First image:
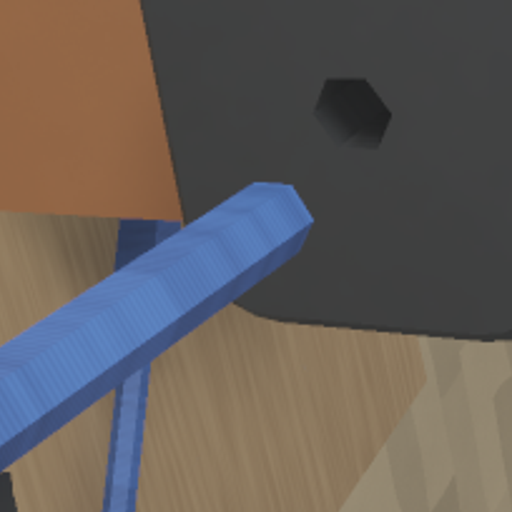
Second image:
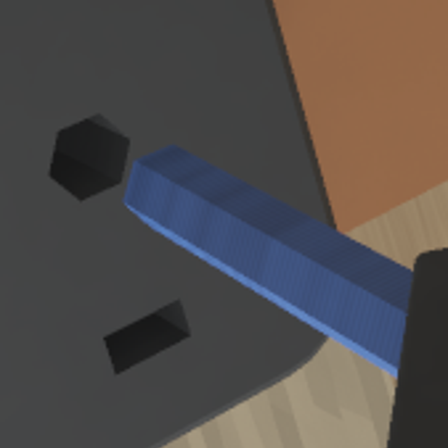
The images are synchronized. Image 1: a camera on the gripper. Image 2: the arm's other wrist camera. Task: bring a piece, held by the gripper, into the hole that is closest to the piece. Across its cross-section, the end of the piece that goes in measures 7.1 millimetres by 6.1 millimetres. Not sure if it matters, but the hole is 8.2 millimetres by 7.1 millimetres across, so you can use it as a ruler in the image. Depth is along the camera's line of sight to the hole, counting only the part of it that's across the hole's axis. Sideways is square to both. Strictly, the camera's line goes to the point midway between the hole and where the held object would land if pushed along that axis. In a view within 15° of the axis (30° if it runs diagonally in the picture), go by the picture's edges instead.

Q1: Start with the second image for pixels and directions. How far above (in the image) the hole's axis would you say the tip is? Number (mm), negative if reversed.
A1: 0.5
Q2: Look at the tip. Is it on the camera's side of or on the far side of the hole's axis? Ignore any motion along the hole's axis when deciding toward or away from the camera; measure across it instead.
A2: camera's side
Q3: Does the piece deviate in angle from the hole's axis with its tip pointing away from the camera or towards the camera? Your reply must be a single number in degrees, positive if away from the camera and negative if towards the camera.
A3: -4
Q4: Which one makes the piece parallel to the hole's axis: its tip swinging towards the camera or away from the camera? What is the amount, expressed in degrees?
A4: away, 4°
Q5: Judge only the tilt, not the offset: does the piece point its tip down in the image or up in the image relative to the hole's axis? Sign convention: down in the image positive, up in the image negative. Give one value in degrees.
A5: -2
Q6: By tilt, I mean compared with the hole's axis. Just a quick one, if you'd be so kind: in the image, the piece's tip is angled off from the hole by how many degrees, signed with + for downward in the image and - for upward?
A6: -2°
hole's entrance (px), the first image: (351, 114)
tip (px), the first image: (276, 216)
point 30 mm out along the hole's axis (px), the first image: (196, 243)
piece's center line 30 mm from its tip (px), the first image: (80, 352)
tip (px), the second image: (161, 185)
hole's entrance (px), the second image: (90, 157)
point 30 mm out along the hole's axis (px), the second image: (246, 234)
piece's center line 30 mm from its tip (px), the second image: (363, 300)
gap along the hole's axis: 19.0 mm
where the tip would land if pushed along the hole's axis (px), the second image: (69, 140)
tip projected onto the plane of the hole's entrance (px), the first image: (368, 136)
